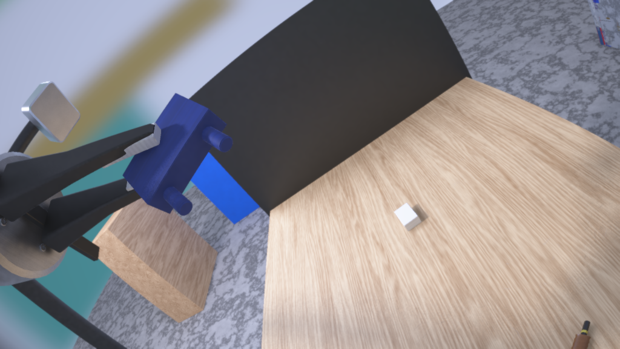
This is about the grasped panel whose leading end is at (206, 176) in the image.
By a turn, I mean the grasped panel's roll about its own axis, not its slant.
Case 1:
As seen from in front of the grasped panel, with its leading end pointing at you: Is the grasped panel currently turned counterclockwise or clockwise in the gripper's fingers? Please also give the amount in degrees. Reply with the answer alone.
counterclockwise, 15 deg
